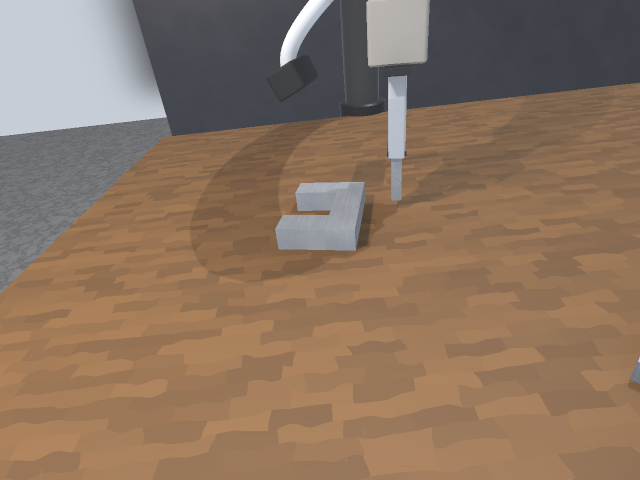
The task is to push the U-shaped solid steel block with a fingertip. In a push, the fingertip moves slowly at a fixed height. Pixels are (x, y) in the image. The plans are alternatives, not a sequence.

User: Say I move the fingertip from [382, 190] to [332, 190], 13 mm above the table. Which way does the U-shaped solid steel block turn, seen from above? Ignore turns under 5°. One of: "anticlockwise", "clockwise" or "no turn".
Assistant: anticlockwise

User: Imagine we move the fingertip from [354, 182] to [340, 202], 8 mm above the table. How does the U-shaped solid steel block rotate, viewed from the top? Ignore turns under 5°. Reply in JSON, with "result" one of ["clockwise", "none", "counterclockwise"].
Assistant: {"result": "none"}

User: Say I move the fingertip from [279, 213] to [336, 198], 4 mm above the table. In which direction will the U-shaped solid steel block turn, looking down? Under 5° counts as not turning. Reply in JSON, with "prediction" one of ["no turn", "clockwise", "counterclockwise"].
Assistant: {"prediction": "clockwise"}

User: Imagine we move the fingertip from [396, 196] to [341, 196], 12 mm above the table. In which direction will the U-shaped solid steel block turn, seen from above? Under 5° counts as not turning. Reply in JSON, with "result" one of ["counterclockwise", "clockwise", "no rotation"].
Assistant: {"result": "counterclockwise"}

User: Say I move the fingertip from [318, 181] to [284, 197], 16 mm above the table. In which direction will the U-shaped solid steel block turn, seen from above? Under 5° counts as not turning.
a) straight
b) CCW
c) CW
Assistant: b

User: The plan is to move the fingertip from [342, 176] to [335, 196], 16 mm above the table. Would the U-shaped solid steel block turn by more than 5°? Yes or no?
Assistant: No

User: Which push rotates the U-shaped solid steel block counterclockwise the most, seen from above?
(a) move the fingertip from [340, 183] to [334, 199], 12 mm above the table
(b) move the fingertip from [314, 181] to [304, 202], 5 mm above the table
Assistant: (b)
